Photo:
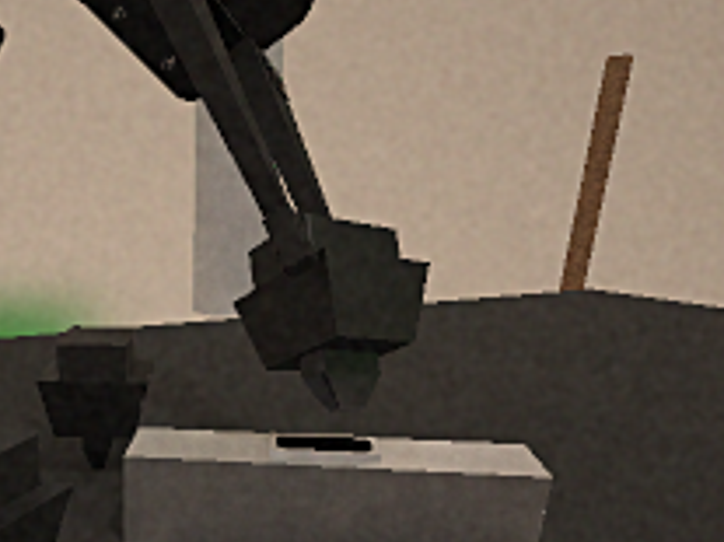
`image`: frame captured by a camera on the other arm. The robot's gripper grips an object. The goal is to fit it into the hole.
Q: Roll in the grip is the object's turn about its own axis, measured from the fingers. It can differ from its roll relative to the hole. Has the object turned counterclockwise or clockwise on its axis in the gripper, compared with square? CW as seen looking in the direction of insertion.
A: Clockwise

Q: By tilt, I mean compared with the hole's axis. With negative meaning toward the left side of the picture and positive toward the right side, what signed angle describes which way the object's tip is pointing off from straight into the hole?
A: +13.6°

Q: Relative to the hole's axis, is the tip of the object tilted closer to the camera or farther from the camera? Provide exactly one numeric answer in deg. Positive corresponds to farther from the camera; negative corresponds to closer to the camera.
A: -26.5

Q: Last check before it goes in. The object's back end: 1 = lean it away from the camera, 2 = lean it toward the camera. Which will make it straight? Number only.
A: 2

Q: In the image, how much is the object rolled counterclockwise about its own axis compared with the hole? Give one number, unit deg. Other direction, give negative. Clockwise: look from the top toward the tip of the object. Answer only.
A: +42.2

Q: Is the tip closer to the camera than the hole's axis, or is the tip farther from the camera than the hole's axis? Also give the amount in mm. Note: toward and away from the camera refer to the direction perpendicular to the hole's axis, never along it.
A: Can't tell exactly from this view: probably between 14.0 mm closer and 2.0 mm farther. A closer look or another angle would help.
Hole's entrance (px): (323, 443)
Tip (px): (346, 410)
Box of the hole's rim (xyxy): [277, 434, 372, 452]
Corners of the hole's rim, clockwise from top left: (277, 434), (368, 438), (372, 452), (277, 448)
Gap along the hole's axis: 12.3 mm
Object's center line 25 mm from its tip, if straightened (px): (355, 326)
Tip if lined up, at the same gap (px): (327, 405)
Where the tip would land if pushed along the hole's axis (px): (342, 448)
